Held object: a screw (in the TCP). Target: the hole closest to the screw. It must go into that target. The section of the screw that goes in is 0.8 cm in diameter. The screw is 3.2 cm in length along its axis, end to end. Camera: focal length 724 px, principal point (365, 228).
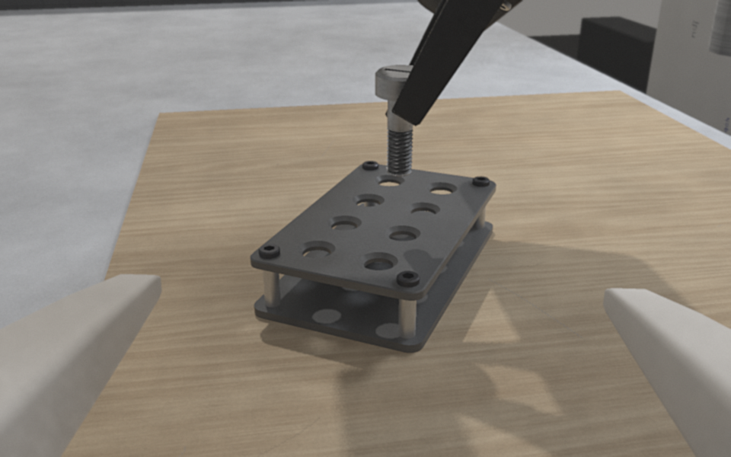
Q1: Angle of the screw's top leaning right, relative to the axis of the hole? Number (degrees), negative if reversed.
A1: 0
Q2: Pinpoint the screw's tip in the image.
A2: (399, 171)
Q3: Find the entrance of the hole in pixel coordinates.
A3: (402, 233)
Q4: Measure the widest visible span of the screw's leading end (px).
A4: 25 px
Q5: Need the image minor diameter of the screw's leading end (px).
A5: 10 px
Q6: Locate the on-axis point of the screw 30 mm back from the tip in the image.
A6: (401, 76)
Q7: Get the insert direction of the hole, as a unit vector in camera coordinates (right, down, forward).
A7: [0.00, 0.90, 0.43]
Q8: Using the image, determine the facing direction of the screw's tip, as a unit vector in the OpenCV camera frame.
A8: [0.00, 0.88, 0.47]
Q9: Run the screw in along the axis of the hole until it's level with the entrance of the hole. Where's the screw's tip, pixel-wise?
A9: (398, 233)
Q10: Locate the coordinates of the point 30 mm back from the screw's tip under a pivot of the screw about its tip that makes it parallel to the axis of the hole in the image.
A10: (400, 75)
